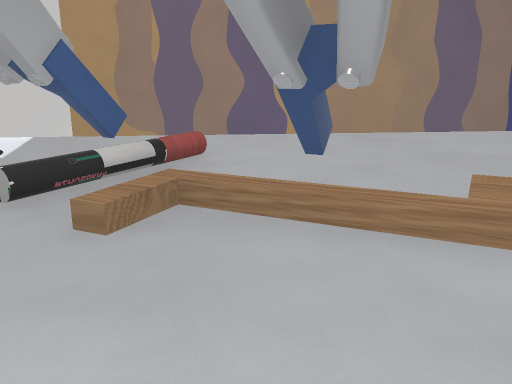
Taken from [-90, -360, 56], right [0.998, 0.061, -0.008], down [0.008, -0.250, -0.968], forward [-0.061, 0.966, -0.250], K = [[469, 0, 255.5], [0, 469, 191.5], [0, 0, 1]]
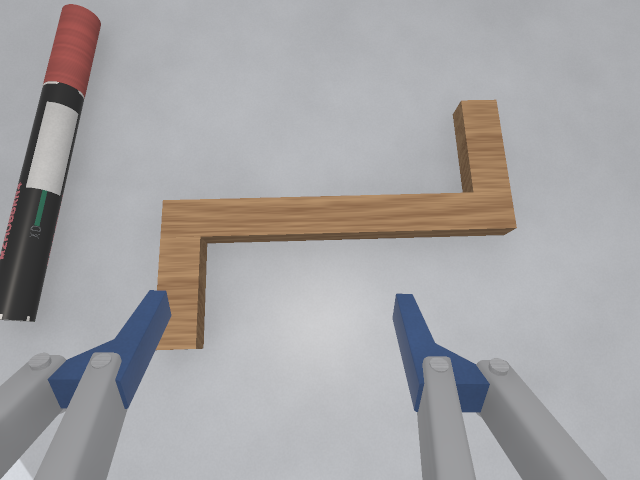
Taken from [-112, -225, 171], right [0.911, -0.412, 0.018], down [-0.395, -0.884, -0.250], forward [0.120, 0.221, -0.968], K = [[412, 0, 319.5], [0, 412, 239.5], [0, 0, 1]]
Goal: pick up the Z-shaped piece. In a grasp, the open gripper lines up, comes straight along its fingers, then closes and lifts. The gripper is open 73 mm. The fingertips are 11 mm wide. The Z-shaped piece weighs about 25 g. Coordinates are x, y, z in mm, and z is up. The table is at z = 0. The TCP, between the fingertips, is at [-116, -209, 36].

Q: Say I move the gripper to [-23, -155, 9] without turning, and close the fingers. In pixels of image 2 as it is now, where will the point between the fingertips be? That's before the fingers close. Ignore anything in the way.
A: [430, 112]

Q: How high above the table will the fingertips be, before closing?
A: 9 mm

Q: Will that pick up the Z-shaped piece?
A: Yes.

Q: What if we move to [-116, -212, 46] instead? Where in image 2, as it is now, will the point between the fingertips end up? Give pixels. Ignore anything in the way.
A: [282, 309]

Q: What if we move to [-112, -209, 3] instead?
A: [296, 309]

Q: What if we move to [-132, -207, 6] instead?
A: [247, 322]
